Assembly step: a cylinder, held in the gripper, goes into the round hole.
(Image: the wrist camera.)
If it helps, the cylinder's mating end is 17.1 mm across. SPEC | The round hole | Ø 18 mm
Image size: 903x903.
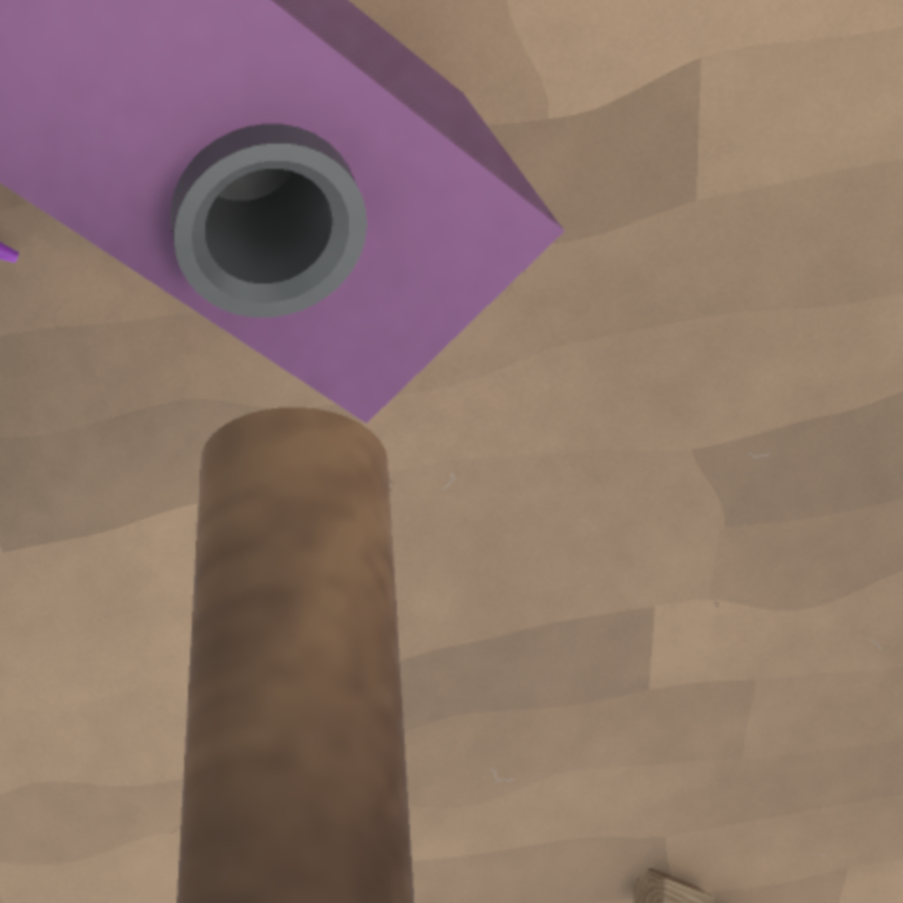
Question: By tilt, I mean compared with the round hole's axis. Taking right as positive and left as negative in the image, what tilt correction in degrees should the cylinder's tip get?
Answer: -11.6°
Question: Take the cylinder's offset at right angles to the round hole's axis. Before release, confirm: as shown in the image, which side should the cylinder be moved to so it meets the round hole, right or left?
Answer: Right
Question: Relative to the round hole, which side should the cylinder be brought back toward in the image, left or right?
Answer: Right
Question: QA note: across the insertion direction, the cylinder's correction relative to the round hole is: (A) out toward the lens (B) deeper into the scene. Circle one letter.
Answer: B
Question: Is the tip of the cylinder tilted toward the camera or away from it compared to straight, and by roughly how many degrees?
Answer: Toward the camera, 15.1°
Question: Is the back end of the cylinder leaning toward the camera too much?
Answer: No
